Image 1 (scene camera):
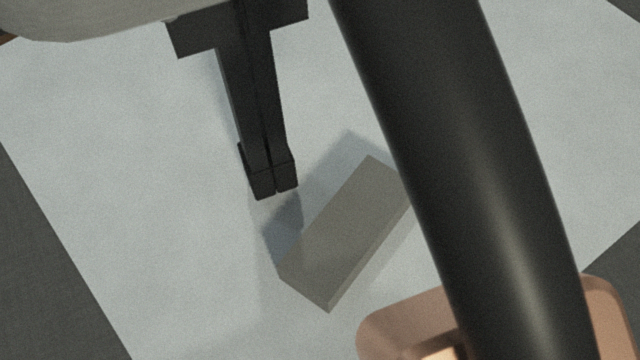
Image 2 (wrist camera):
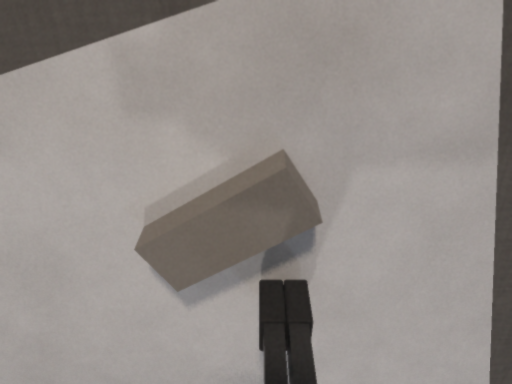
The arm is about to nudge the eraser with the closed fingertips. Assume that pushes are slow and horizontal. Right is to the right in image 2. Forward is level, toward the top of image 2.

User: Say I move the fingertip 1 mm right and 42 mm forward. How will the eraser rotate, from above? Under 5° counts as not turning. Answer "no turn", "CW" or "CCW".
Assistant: CCW

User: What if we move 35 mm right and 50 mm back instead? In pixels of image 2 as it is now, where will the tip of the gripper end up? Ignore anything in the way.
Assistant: (355, 372)

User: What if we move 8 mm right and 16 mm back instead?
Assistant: (300, 322)

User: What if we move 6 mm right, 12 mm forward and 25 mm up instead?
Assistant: (307, 330)
